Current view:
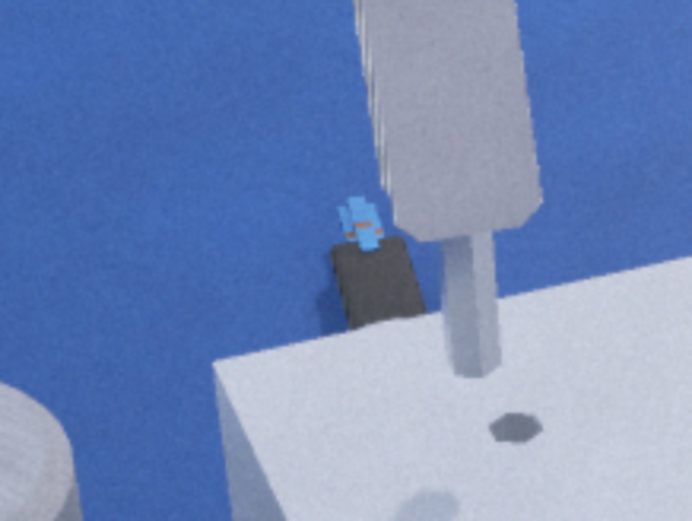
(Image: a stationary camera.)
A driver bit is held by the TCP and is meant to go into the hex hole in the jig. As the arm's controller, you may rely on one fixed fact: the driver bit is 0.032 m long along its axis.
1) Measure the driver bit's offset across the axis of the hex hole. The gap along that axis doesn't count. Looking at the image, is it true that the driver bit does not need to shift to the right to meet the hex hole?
No
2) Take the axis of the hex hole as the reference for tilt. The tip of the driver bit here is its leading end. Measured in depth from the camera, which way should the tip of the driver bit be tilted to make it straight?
Toward the camera
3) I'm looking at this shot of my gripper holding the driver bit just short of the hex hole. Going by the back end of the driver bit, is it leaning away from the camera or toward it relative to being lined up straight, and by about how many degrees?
Toward the camera, 6°
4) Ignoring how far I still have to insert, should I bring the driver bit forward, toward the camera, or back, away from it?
I should bring it back.
